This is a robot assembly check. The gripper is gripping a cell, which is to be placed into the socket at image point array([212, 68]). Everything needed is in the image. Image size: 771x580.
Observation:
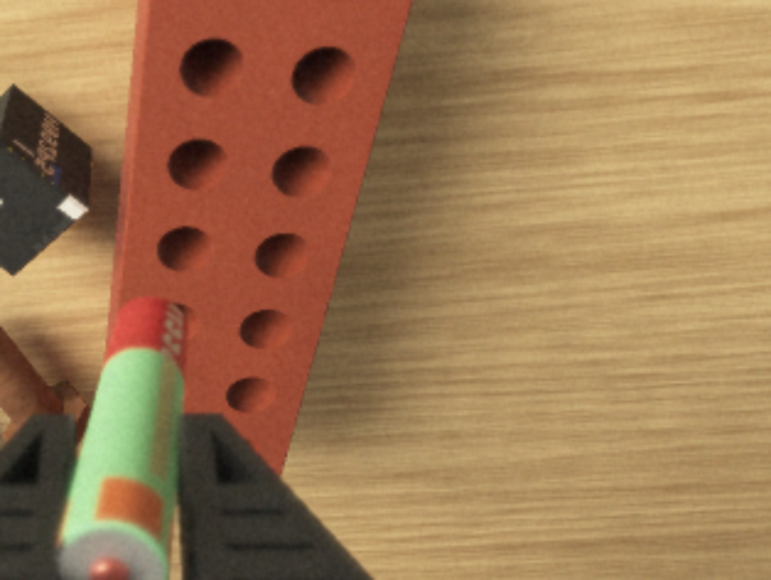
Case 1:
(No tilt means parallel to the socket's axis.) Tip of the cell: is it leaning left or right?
Right.
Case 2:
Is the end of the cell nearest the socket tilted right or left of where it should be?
right
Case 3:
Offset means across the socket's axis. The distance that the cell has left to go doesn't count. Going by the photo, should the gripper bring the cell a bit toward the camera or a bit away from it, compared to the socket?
A bit toward the camera, 20.6 mm.
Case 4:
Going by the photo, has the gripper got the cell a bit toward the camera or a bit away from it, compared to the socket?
A bit away from the camera, 20.6 mm.
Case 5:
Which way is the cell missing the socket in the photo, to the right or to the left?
It's missing it to the left.
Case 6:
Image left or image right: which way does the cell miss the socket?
Image left
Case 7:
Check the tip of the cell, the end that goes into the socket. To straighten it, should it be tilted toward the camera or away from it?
Toward the camera
